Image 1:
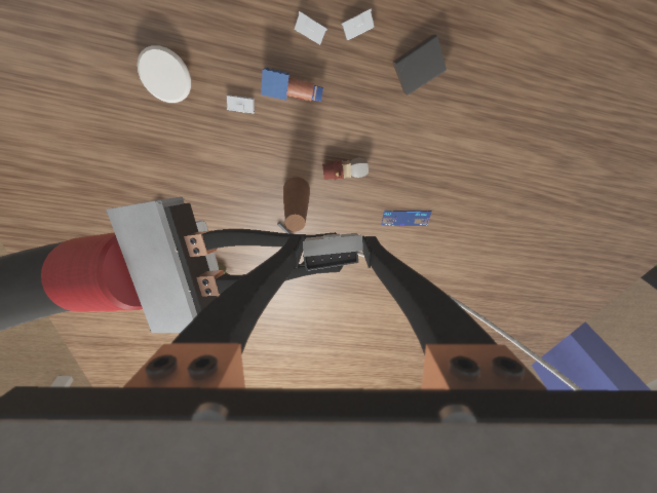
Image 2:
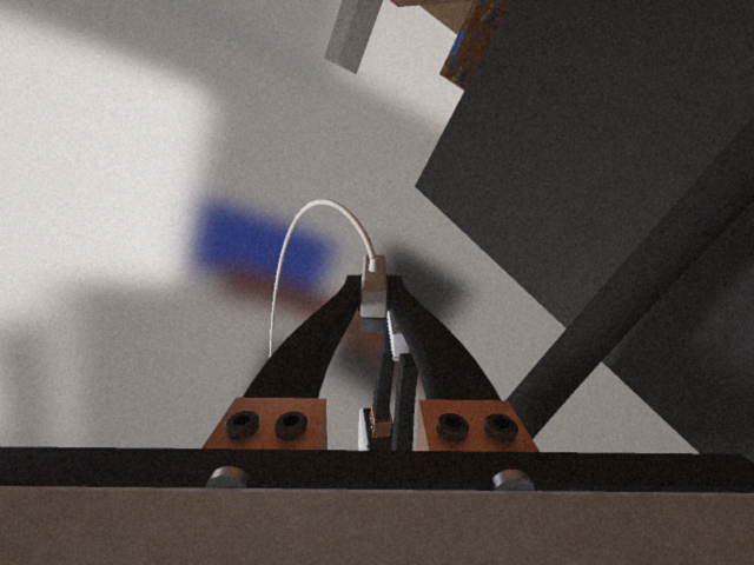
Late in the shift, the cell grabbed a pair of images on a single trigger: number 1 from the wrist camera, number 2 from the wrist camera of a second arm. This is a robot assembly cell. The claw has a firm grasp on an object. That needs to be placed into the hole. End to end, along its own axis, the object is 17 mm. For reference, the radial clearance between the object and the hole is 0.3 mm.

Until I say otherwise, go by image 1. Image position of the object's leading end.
(332, 241)
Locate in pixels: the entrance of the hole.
(331, 259)
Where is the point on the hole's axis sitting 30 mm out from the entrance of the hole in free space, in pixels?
(331, 275)
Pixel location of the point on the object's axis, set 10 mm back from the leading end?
(332, 244)
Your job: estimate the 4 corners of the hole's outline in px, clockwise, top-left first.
(304, 256), (355, 248), (357, 261), (307, 269)
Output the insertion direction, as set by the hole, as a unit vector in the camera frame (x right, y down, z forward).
[0.01, -0.26, 0.97]
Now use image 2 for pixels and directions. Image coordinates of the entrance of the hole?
(373, 310)
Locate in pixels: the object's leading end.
(396, 313)
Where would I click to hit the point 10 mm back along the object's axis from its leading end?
(397, 328)
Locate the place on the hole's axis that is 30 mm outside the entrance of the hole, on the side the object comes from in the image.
(373, 354)
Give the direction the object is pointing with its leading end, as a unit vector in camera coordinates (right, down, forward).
[-0.08, -0.85, -0.52]
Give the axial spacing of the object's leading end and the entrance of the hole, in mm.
3.6
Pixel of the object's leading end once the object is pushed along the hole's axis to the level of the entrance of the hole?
(397, 308)
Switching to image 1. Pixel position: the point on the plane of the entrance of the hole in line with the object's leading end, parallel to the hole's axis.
(332, 240)
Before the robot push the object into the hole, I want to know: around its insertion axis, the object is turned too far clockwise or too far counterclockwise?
Too far clockwise
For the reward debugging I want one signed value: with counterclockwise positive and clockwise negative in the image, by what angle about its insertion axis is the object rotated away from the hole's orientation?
-4°
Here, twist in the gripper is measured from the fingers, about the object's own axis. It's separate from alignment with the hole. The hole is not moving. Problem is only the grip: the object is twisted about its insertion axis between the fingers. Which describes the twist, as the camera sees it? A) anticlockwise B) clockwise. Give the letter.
A
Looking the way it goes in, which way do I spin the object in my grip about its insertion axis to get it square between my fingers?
Clockwise
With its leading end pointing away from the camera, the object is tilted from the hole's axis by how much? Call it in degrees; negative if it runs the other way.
6
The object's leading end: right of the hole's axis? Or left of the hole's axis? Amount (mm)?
0.9 mm right
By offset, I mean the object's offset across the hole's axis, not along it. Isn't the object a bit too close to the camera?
Yes
